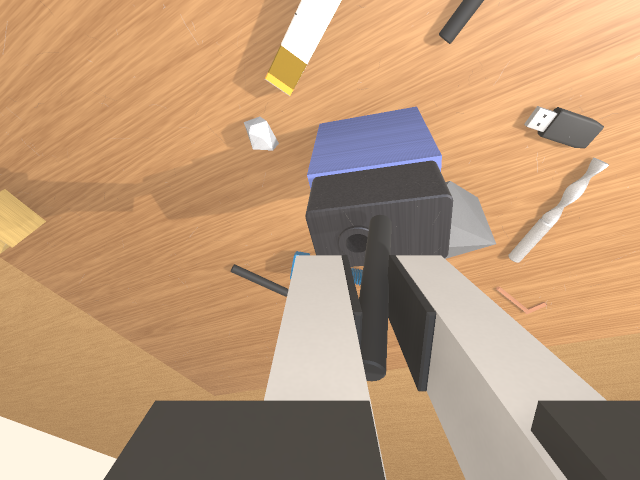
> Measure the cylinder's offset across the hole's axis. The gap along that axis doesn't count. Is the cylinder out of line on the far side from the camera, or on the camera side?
On the camera side, 13.9 mm.
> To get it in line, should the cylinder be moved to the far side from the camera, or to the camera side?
To the far side from the camera, 13.9 mm.
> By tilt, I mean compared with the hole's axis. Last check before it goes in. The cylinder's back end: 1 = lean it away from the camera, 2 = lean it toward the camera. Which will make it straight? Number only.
1
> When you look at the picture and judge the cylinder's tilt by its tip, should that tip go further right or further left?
The tip should go further left.
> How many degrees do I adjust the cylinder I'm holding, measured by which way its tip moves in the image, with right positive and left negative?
-6°
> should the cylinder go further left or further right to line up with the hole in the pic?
further left
